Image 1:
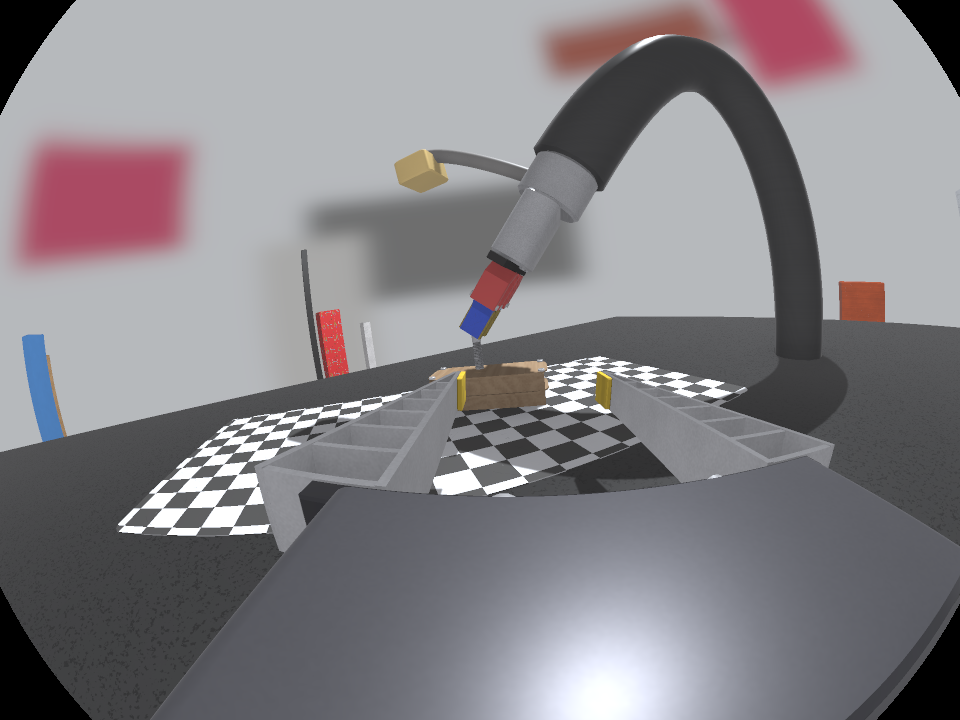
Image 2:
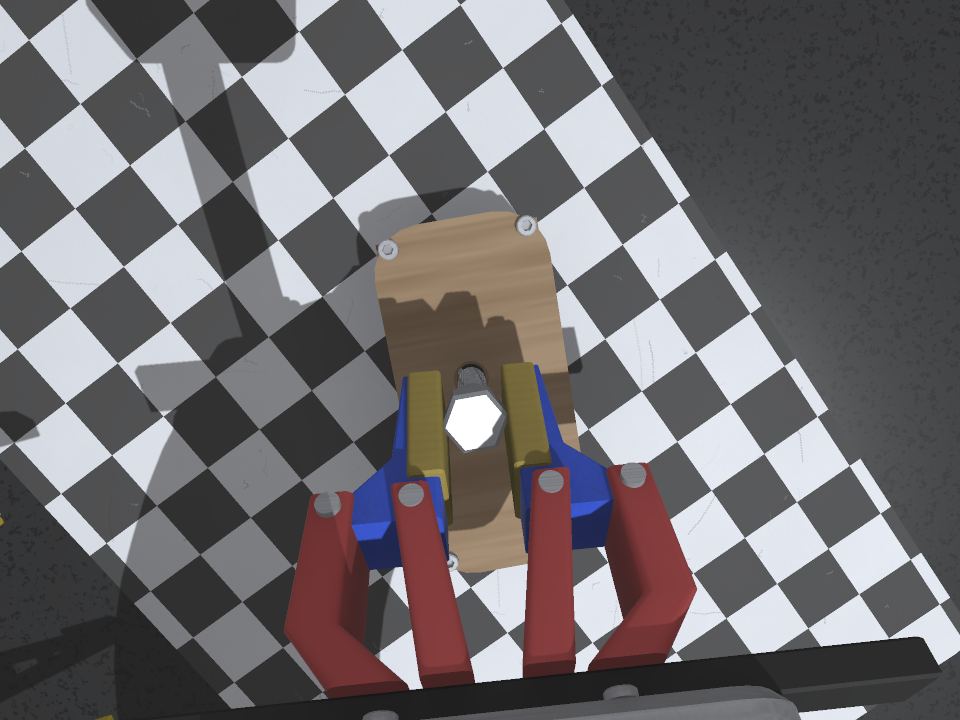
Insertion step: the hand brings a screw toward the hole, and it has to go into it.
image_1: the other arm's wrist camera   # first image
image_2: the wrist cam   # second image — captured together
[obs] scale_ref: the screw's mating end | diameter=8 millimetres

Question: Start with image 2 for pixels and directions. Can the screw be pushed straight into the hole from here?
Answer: Yes. It's lined up and straight, so push it straight in.
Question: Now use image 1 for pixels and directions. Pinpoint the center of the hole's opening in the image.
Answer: (480, 371)
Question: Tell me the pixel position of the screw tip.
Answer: (479, 368)
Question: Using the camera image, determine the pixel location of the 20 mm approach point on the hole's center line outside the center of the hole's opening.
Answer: (477, 349)
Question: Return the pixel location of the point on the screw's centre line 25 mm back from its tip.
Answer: (476, 340)
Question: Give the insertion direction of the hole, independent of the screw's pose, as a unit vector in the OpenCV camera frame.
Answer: [0.11, 0.98, 0.15]
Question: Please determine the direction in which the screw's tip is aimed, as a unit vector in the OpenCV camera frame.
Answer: [0.11, 0.98, 0.15]
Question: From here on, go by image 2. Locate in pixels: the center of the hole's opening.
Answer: (471, 378)
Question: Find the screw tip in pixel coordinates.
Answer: (471, 380)
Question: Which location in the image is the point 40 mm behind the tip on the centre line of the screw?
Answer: (474, 413)
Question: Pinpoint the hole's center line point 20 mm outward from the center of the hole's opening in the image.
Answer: (472, 392)
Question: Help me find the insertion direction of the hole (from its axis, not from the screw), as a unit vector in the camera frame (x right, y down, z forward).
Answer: [-0.04, -0.16, 0.99]
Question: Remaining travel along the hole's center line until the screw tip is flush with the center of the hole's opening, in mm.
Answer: 2.7 mm
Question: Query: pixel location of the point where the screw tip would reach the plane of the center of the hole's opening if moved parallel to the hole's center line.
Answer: (471, 378)
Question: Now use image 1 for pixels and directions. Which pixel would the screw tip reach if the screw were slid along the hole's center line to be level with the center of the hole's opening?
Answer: (480, 371)
